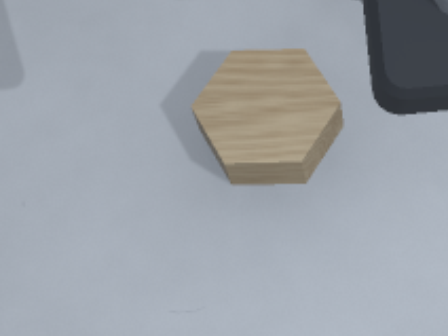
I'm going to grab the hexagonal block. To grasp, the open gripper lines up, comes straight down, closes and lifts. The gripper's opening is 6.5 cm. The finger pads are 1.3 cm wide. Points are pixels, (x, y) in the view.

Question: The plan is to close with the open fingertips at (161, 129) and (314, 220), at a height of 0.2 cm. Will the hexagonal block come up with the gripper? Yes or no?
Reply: No
